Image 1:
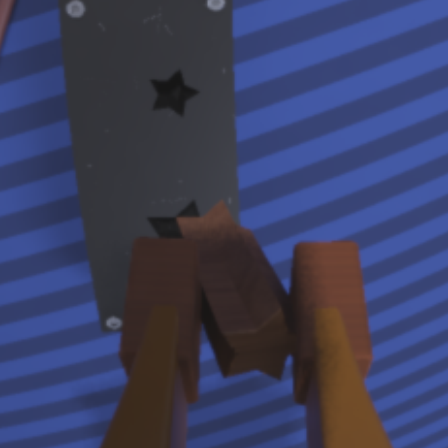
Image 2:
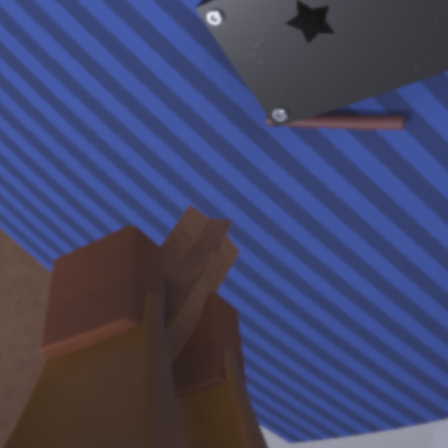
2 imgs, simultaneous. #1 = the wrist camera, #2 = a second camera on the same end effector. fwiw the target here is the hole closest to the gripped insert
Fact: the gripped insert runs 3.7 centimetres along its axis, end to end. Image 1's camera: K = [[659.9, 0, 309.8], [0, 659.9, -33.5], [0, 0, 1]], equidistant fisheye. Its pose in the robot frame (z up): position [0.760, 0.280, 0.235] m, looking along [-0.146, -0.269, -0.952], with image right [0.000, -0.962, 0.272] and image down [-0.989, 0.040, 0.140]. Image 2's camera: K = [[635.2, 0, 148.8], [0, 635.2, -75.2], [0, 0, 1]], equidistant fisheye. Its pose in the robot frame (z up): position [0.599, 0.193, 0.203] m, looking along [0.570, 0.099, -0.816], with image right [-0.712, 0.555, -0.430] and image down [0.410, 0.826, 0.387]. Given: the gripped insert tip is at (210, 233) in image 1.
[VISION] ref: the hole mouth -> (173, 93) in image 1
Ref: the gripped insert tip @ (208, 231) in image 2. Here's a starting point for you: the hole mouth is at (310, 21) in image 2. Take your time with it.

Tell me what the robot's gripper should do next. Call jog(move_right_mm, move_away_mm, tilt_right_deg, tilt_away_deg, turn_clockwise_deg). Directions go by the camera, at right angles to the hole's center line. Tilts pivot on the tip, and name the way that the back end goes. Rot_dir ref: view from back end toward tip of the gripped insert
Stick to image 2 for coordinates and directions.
jog(0.7, -0.5, 4, 3, -2)
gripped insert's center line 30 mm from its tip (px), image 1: (252, 322)
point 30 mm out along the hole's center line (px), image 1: (181, 127)
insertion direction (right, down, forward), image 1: [-0.27, -0.14, 0.95]
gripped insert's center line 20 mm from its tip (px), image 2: (166, 295)
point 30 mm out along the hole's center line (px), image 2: (287, 75)
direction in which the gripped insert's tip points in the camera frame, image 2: [0.48, -0.32, 0.82]
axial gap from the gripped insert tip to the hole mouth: 90.4 mm
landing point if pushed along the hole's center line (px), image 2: (308, 22)
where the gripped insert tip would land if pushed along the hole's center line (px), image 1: (173, 91)
